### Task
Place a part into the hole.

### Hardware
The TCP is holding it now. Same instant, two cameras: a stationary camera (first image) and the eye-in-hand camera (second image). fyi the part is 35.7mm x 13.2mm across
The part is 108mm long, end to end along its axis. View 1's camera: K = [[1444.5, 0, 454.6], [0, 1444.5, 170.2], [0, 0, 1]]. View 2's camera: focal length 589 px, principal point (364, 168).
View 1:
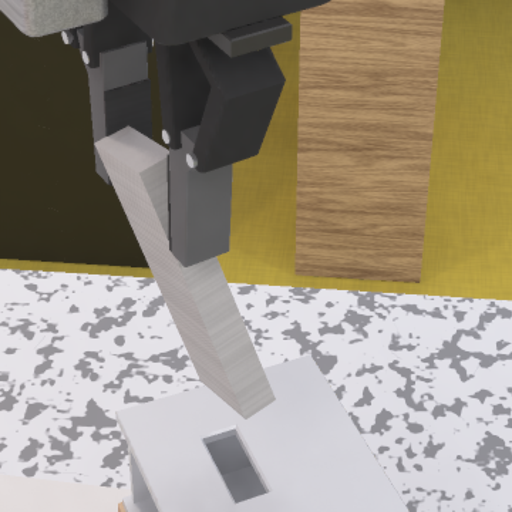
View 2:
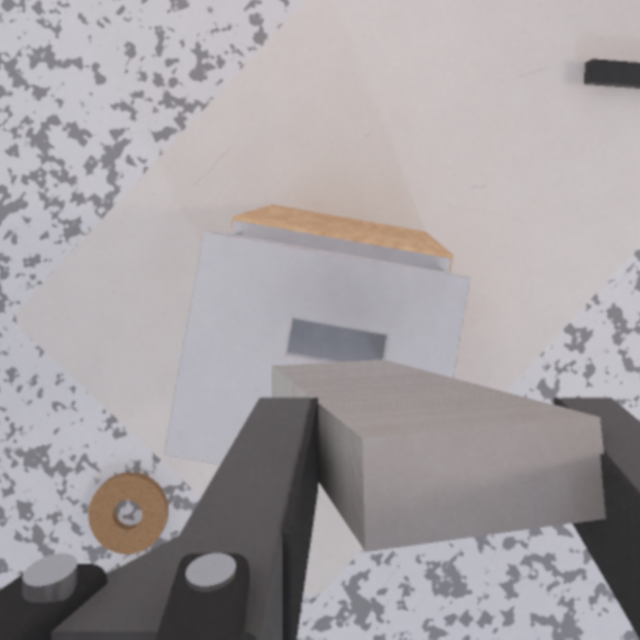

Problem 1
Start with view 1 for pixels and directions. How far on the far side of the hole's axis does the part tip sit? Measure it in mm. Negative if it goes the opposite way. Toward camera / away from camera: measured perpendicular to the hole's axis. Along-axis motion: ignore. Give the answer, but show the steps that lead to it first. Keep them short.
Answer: View 1: leading end at (237, 390), hole at (235, 463)
View 2: leading end at (330, 385), hole at (336, 345)
Let g be the gap along the axis, d the offset away from view 1's camera, and s the offset to the right in view 1
s ≈ 1.0 mm
In view 1 it looks 26.6 mm out along the axis: 0.68 g + 0.73 d = 26.6
In view 2 it looks 0.0 mm across the axis (right is positive): 0.93 d - 0.37 s = 0.0
Solving: g = 38.7 mm, d = 0.4 mm
Final answer: +0.4

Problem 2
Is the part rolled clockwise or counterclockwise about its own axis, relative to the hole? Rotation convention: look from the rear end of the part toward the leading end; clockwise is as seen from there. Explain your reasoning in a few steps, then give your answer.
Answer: Across its leading end, its midline runs from (222, 400) to (252, 380)
Matched to the hole, that would run from (221, 398) to (253, 381)
So it's rolled about 10° counterclockwise
Final answer: Counterclockwise

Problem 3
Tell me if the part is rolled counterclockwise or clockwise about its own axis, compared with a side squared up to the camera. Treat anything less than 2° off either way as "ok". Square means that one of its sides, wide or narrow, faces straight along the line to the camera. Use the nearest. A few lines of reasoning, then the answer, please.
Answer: Across its leading end, its midline runs from (222, 400) to (252, 380)
Square to the camera, that would run from (221, 397) to (254, 382)
So it's rolled about 16° counterclockwise
Final answer: Counterclockwise

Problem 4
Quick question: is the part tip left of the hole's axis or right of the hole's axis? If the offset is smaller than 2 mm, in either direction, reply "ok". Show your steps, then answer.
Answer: Leading end at (237, 390), hole at (235, 463)
Gap along the axis ≈ 38.6 mm
Pushed straight in, it lands at (238, 462)
Its miss has a component of 2.7 px right
Scale that way ≈ 2.61 px/mm
Offset = 2.7 / 2.61 = 1.0 mm
Final answer: ok

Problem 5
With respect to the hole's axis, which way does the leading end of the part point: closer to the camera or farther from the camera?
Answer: Closer
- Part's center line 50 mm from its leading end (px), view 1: (191, 284)
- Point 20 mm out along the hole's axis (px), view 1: (235, 426)
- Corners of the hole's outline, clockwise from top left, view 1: (202, 436), (235, 426), (269, 490), (235, 501)
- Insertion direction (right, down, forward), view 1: [-0.08, 0.81, 0.58]
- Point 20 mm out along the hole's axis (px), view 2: (333, 362)
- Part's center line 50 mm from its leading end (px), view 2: (374, 411)
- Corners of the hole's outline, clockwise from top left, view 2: (291, 318), (387, 335), (381, 372), (285, 355)
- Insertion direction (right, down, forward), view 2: [0.00, 0.02, 1.00]
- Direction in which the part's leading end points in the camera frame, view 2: [-0.26, 0.23, 0.94]
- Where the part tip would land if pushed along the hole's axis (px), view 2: (335, 348)

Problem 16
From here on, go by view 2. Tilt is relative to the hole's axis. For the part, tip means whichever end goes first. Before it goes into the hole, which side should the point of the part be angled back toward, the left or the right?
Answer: It should be angled back toward the right.
